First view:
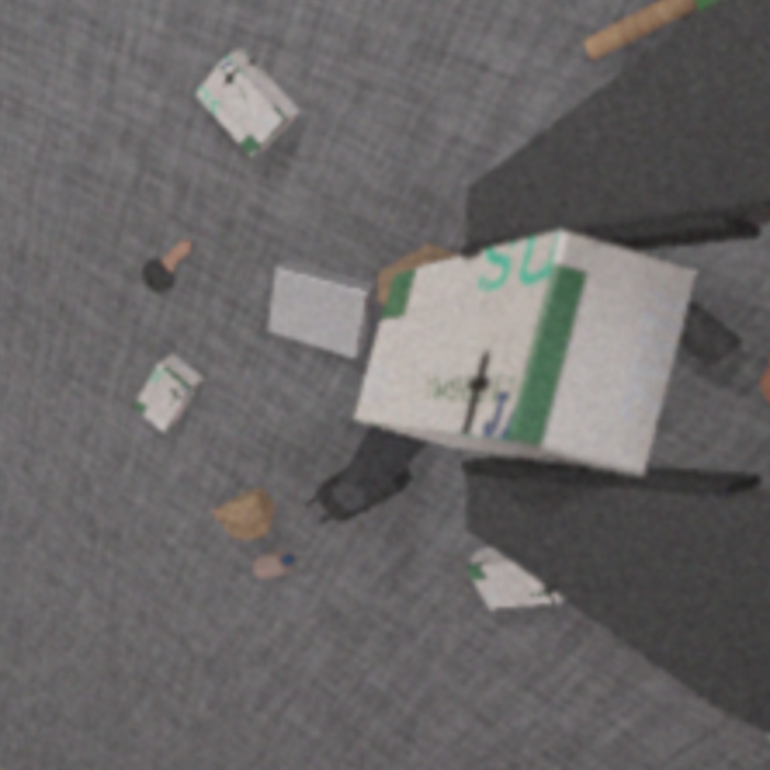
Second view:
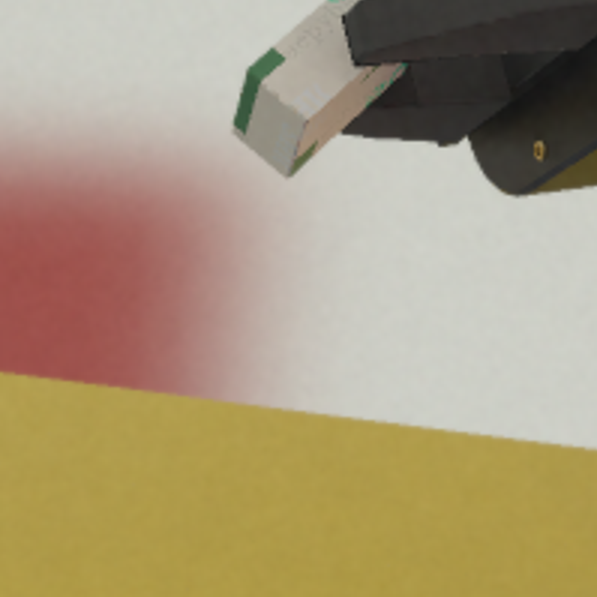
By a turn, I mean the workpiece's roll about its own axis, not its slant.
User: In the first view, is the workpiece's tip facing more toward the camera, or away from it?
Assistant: away
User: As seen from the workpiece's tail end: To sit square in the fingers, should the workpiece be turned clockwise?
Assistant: no
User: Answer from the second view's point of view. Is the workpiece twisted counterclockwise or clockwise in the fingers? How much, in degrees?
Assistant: 15 degrees counterclockwise
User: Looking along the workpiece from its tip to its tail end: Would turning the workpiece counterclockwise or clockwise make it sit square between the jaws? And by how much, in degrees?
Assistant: 15 degrees clockwise
